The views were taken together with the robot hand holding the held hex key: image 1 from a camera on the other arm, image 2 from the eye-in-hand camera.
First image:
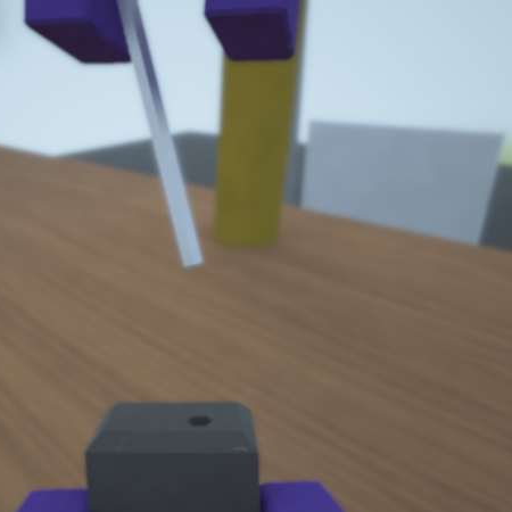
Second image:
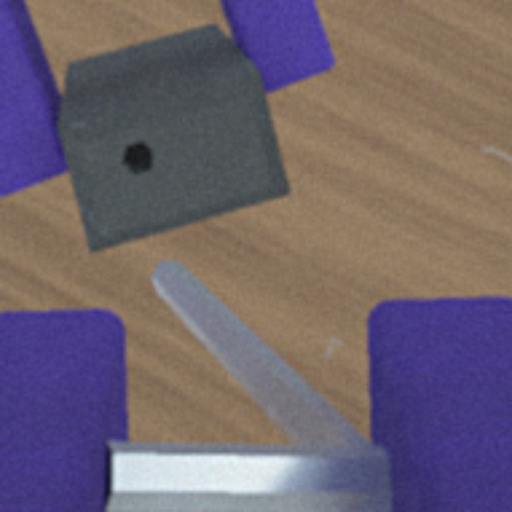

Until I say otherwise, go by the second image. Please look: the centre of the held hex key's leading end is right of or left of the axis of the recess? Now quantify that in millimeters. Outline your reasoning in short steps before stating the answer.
Leading end at (167, 276), recess at (138, 157)
Gap along the axis ≈ 21.8 mm
Pushed straight in, it lands at (154, 209)
Its miss has a component of 16.0 px right
Scale that way ≈ 9.09 px/mm
Offset = 16.0 / 9.09 = 1.8 mm
So: 1.8 mm right

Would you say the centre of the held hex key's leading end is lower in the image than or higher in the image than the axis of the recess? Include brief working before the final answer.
Leading end at (167, 276), recess at (138, 157)
Gap along the axis ≈ 21.8 mm
Pushed straight in, it lands at (154, 209)
Its miss has a component of 51.9 px down in the image
Scale that way ≈ 9.16 px/mm
Offset = 51.9 / 9.16 = 5.7 mm
So: Lower

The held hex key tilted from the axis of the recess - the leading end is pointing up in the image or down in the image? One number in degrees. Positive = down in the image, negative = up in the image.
3

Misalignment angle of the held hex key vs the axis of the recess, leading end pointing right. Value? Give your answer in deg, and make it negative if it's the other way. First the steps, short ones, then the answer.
Leading end at (167, 276)
30 mm back along its center line: (286, 398)
If it were straight, that would be at (197, 433)
The difference has a component of 89.7 px right
At about 15.24 px/mm, that's 89.7 / 15.24 = 5.9 mm
Its back end leans asin(5.9 / 30) = 11° that way, so its leading end points left
So: -11

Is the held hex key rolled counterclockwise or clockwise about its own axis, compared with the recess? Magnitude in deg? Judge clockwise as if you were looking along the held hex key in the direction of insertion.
23° clockwise

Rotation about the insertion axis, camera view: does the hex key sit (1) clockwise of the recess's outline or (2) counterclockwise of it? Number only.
1
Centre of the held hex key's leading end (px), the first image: (193, 265)
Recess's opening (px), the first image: (199, 420)
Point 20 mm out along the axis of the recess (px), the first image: (194, 282)
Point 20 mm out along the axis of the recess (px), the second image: (147, 208)
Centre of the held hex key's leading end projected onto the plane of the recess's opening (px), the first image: (198, 404)
